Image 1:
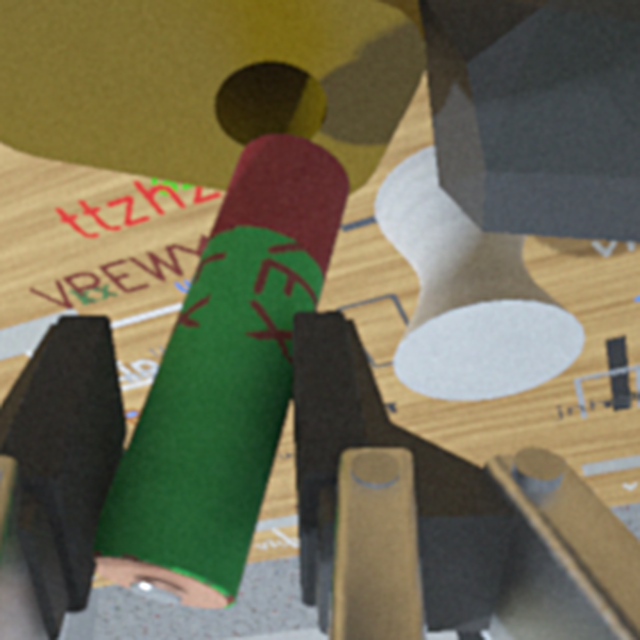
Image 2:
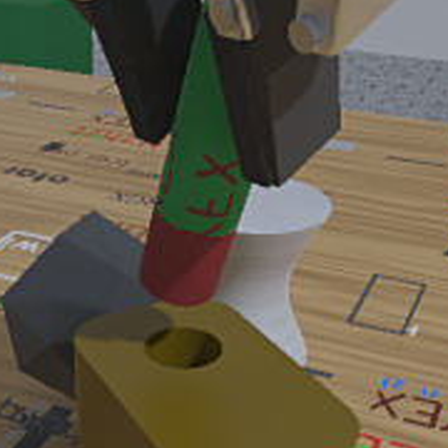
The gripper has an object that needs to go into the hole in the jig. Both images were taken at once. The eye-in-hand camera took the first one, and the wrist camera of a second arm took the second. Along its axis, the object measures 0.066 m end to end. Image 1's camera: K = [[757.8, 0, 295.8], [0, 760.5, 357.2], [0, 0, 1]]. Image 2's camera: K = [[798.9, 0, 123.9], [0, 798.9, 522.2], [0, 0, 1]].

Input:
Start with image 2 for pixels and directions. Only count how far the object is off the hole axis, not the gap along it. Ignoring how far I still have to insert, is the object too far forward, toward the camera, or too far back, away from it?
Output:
It's too far back.
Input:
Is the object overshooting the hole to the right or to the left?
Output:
left
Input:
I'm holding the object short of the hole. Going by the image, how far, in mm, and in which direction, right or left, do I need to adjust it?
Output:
2.2 mm, right
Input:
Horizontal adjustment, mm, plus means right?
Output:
2.2 mm
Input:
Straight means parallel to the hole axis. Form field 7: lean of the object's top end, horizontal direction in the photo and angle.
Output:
Right, 12°
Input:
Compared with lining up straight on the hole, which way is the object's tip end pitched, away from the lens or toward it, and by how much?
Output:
Away from the lens, 10°
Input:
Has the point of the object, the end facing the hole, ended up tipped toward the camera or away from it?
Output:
Away from it
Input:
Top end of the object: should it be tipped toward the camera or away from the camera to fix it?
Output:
away
